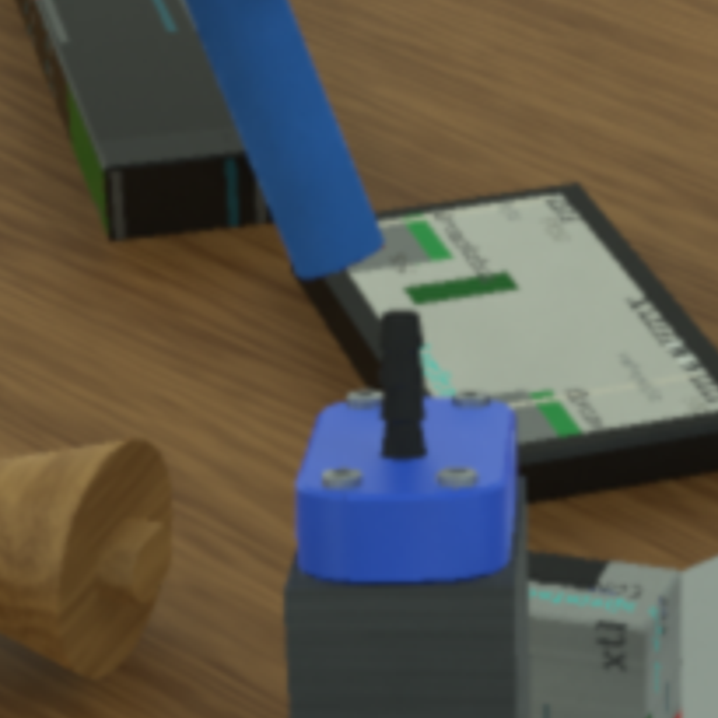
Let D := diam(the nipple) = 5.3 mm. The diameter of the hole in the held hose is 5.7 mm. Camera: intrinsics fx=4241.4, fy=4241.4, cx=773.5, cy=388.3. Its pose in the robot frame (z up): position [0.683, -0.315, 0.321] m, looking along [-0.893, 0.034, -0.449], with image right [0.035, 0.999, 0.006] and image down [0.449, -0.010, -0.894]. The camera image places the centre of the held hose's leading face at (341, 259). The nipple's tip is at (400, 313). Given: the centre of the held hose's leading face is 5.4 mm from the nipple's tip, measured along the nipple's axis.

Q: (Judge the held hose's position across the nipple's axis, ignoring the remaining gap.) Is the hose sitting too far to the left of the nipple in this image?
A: Yes
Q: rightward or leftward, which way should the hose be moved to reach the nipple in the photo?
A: rightward
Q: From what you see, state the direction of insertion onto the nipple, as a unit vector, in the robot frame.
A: [0.26, 0.00, -0.97]
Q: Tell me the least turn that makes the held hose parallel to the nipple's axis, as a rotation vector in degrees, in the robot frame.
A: [-19, -4, -5]
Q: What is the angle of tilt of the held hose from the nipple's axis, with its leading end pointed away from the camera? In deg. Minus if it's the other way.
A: 3
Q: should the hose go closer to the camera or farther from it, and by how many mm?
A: closer to the camera, 5 mm
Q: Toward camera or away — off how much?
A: 5 mm away from the camera.
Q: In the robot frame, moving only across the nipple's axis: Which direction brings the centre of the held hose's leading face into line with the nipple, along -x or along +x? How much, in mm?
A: +x, 5 mm
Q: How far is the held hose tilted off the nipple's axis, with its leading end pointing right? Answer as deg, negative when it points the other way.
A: 20
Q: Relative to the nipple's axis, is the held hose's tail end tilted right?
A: No
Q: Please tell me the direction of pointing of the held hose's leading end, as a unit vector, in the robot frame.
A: [0.17, 0.34, -0.92]
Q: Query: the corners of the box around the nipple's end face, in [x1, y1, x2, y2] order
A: [382, 309, 419, 316]
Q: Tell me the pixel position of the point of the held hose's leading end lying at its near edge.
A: (342, 270)
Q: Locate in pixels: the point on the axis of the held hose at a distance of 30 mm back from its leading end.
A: (243, 19)
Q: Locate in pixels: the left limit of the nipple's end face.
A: (382, 313)
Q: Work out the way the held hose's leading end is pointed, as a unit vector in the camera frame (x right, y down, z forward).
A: [0.34, 0.90, 0.27]
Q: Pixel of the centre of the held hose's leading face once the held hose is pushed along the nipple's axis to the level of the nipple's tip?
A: (342, 306)
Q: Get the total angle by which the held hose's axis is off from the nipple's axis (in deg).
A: 20°
